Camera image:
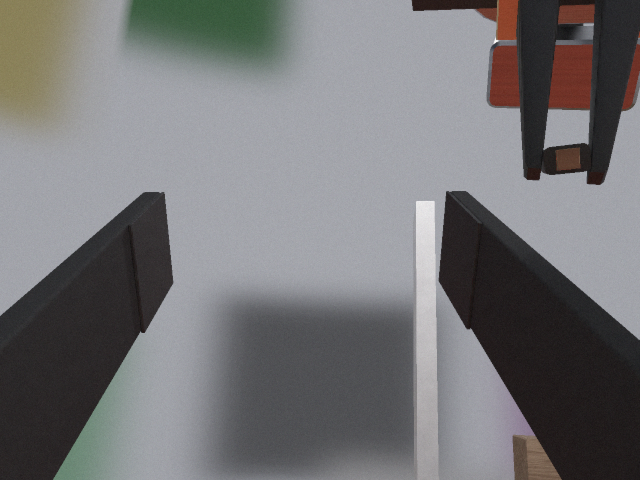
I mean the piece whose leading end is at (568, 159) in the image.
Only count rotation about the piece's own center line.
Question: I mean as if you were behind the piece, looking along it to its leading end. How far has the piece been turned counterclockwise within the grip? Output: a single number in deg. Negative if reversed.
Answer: -11
